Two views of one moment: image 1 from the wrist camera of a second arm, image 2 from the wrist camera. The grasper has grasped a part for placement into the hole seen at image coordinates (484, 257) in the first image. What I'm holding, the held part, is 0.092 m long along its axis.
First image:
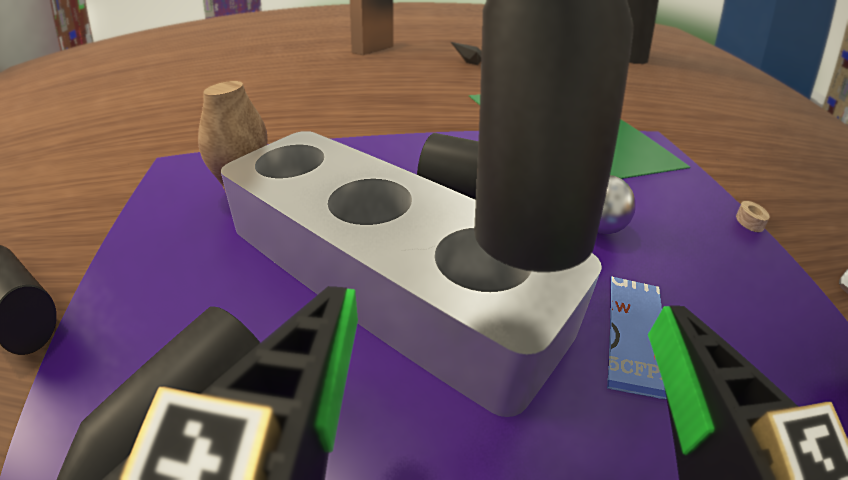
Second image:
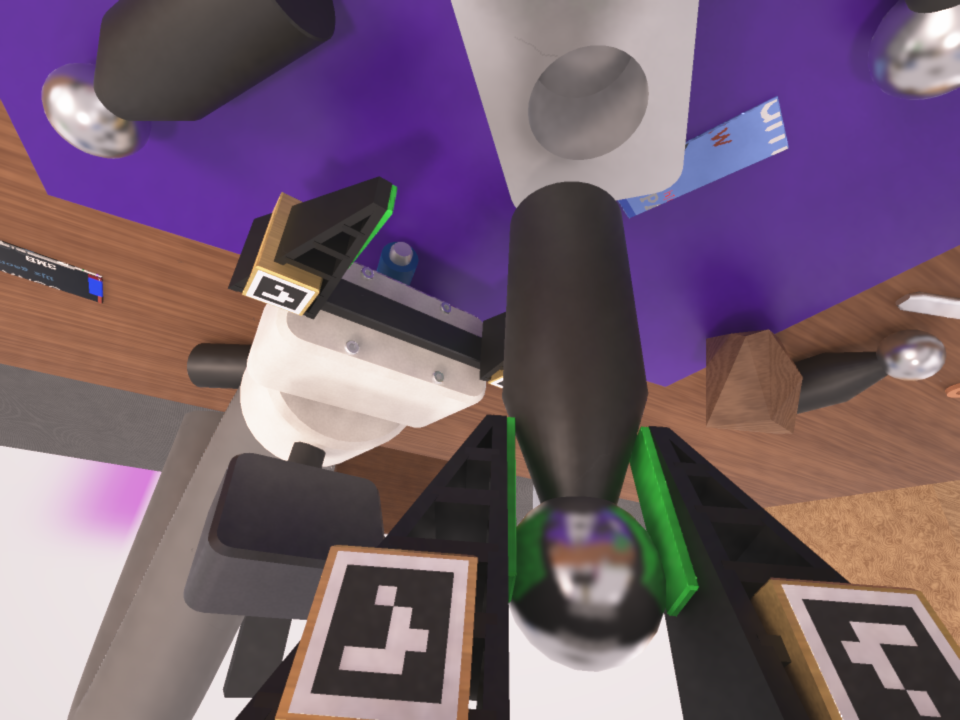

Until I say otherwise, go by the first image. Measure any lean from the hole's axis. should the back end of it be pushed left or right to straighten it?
right
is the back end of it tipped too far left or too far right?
left
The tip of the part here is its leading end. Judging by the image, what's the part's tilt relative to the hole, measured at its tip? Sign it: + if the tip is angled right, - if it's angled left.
2.6°
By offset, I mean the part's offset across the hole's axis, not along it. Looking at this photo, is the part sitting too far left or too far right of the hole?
It's sitting too far right.
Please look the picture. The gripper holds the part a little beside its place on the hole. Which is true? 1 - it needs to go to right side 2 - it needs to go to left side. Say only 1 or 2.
2
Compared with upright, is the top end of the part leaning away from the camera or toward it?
away
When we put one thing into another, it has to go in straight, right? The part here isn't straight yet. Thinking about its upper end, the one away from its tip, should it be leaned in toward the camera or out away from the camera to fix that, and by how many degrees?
In toward the camera, 2.3 degrees.
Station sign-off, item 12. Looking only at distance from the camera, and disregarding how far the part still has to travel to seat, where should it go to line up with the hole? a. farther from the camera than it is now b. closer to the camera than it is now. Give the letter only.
a
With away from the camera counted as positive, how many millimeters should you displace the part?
14.1 mm
